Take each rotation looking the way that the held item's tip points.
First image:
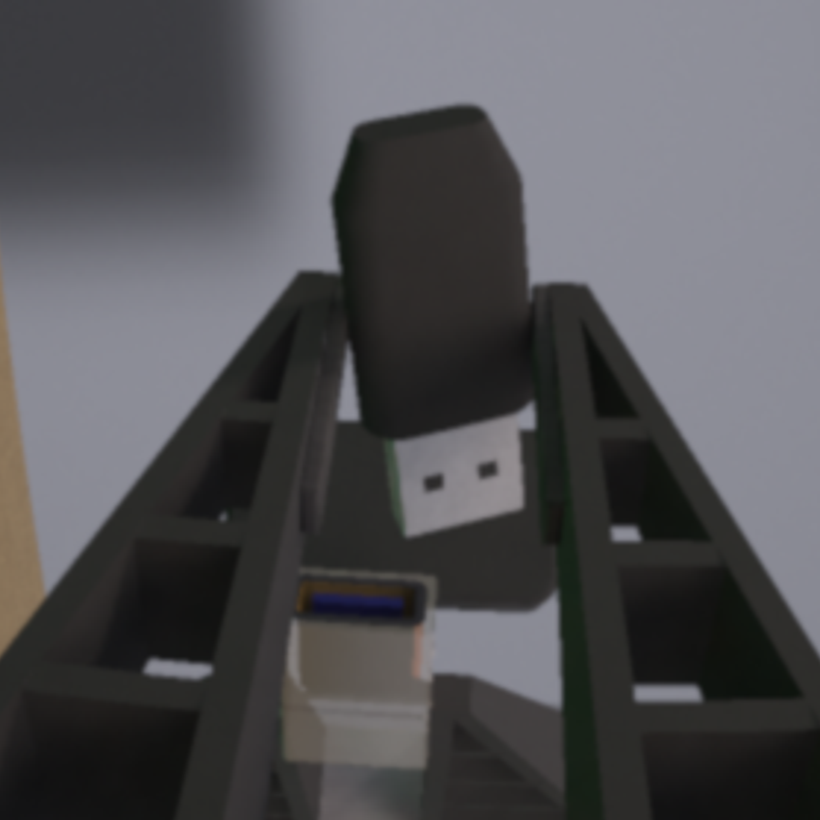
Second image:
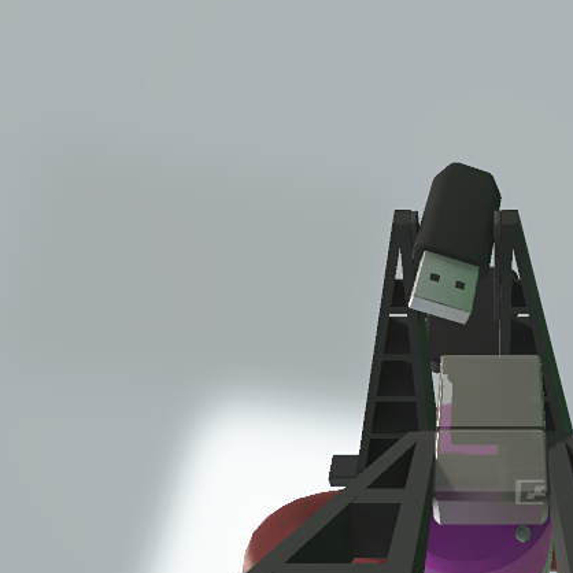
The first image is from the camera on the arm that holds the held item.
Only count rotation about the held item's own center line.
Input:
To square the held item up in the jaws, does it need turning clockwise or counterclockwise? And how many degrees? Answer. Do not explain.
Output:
Clockwise, 18°
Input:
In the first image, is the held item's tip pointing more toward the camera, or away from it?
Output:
Away
